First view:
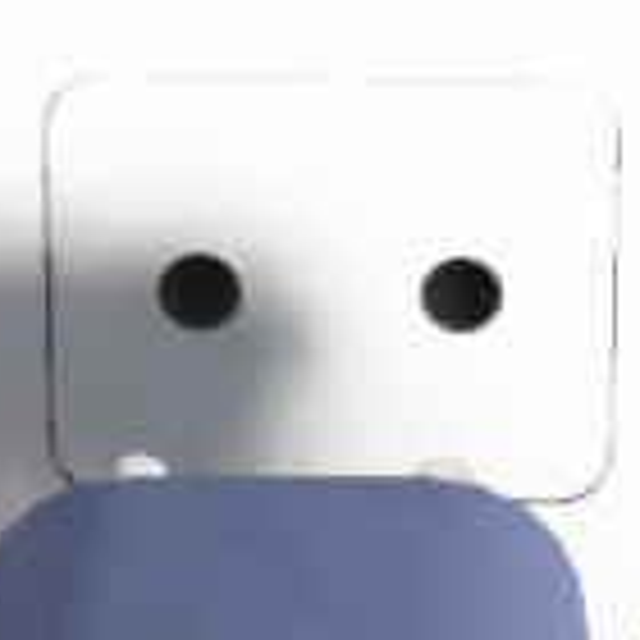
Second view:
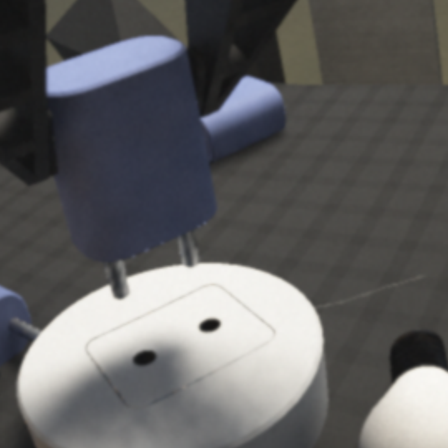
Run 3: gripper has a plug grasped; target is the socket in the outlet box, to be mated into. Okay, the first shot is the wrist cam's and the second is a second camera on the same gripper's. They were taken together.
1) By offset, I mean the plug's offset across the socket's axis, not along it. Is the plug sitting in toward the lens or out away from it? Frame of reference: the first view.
out

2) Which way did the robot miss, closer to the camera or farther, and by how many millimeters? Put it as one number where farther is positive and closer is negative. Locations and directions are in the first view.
+1 mm

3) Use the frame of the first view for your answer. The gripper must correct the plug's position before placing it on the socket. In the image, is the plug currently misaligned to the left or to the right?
To the left

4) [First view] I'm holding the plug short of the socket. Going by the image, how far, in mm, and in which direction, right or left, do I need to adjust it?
1 mm, right
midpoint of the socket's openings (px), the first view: (330, 293)
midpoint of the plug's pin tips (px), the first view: (292, 482)
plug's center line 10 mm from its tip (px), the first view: (285, 590)
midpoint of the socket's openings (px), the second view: (177, 341)
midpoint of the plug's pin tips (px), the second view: (157, 279)
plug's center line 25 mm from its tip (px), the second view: (136, 189)
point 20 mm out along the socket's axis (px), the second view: (162, 279)
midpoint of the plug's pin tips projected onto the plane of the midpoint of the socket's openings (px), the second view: (174, 345)
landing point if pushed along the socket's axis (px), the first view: (310, 303)

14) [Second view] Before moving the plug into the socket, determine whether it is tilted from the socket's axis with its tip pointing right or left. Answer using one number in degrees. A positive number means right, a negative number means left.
-1

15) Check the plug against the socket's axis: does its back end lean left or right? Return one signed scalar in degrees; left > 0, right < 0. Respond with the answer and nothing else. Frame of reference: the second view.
-1
